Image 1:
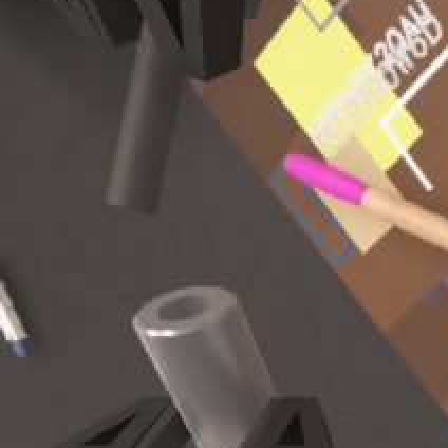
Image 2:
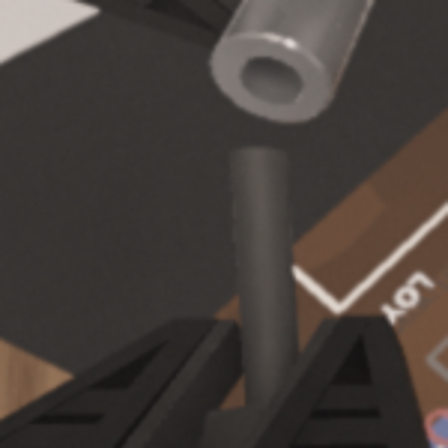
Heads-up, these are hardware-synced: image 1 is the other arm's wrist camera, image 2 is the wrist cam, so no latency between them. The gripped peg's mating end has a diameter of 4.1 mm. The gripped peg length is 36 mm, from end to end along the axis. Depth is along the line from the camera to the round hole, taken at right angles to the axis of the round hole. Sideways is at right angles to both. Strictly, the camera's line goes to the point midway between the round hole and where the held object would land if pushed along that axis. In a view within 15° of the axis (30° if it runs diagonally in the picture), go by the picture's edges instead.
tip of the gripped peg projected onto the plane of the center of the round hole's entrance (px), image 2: (292, 81)
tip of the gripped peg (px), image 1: (131, 209)
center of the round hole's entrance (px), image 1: (185, 307)
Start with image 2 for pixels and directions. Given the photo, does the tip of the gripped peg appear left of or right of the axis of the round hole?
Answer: right
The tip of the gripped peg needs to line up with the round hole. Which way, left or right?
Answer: left
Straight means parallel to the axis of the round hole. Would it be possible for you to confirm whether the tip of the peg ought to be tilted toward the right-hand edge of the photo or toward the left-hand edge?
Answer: It ought to be tilted toward the right-hand edge.
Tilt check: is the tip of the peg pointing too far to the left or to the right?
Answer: left
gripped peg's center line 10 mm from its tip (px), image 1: (153, 107)
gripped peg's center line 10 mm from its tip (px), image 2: (266, 271)
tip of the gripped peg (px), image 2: (258, 154)
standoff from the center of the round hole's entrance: 10.7 mm
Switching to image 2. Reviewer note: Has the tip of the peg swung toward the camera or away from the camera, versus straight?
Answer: The tip has swung 29° toward the camera.
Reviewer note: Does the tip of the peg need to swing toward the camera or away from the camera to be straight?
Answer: The tip needs to swing 29° away from the camera.
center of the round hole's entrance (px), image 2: (271, 81)
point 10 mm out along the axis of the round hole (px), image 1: (143, 219)
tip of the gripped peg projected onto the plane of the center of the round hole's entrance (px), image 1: (176, 302)
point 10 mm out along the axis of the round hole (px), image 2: (238, 149)
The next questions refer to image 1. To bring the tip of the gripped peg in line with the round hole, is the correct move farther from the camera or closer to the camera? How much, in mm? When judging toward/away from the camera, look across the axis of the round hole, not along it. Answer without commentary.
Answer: 1.7 mm closer
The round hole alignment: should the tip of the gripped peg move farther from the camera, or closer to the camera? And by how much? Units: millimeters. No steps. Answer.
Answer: 1.7 mm closer
